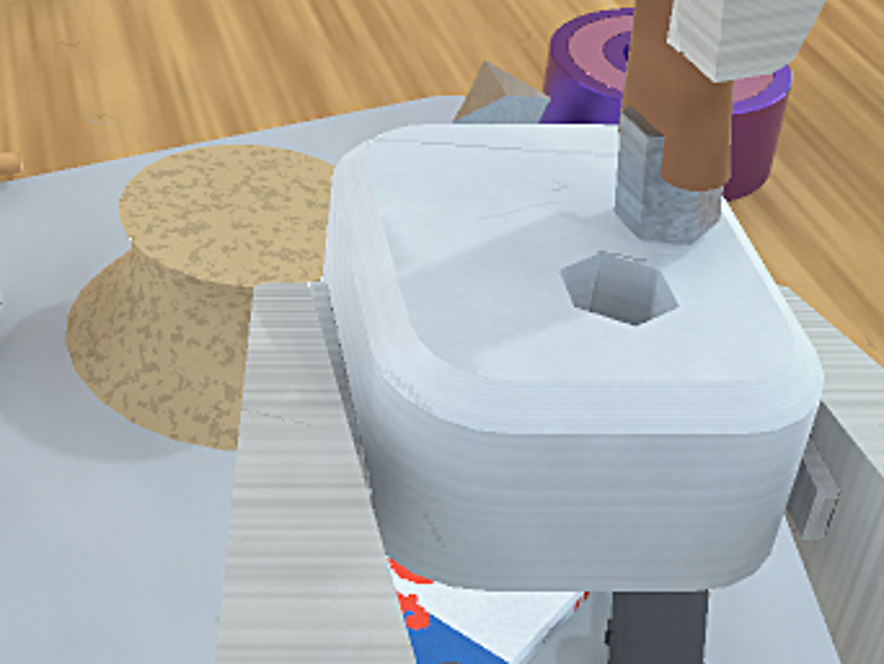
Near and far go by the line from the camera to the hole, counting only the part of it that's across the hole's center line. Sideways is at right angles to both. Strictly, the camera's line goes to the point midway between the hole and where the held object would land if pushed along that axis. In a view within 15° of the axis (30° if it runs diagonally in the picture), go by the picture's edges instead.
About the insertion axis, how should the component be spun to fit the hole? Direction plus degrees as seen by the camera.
CW 12°

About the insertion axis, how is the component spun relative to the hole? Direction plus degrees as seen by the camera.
CCW 12°

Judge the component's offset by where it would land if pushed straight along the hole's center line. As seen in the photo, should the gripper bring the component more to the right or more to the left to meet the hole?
It should bring it more to the left.

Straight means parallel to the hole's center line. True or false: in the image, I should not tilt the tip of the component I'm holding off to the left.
False

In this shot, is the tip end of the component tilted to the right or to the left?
It's tilted to the right.

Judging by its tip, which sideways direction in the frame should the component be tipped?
Left

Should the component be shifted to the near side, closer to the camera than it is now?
Yes
